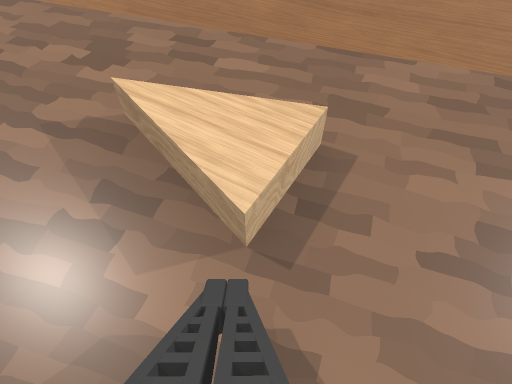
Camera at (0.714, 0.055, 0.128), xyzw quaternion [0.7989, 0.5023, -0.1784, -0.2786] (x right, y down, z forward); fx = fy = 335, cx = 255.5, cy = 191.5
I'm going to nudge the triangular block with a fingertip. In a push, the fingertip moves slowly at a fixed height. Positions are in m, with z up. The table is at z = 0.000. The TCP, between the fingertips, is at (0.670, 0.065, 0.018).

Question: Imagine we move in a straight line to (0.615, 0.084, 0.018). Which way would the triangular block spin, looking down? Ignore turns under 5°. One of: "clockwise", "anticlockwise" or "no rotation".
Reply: anticlockwise

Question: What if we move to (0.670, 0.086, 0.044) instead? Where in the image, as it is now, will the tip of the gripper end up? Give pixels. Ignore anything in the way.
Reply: (285, 228)

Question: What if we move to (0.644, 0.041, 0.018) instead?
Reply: (138, 258)
